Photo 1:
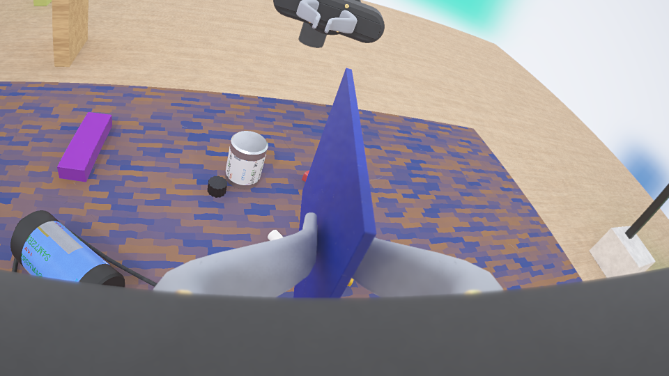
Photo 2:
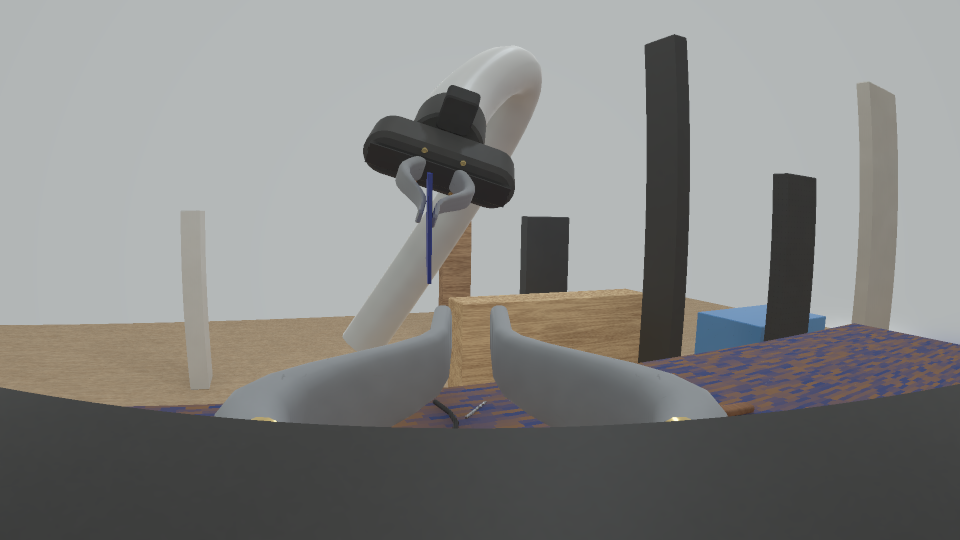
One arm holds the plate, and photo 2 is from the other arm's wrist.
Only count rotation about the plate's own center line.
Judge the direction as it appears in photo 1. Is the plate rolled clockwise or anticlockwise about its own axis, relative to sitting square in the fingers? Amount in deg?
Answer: clockwise, 18°

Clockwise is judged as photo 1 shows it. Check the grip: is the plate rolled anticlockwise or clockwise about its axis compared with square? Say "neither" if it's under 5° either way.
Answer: clockwise

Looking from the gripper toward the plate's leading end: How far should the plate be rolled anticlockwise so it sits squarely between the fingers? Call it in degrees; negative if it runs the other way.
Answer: +18

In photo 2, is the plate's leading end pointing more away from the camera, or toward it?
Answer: toward

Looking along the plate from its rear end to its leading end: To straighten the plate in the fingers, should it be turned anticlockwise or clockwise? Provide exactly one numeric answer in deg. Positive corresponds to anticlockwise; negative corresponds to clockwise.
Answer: +18
